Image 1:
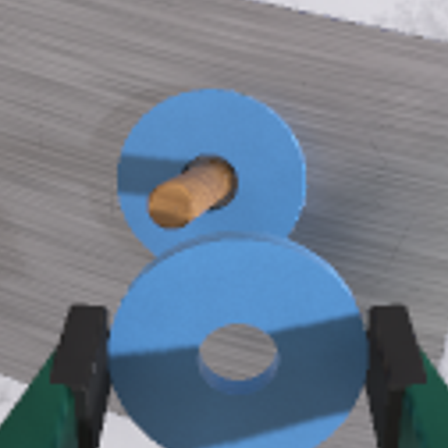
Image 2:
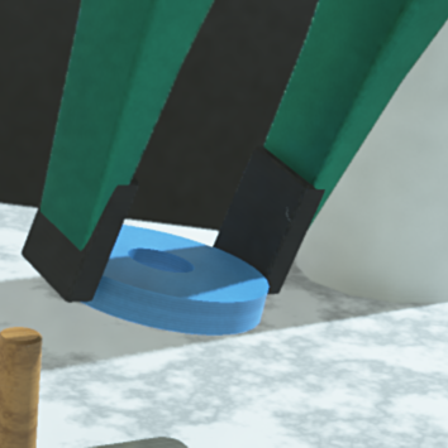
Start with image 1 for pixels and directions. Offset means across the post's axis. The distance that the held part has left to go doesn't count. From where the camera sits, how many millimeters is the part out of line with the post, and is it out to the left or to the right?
16.1 mm, to the right
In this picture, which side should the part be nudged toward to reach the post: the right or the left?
It should be nudged toward the left.
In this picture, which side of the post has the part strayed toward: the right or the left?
It has strayed toward the right.
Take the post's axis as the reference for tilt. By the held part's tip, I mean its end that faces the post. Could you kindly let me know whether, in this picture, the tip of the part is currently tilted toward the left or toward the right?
The tip is tilted toward the left.
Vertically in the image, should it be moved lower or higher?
Higher
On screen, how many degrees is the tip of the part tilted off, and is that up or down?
5°, up
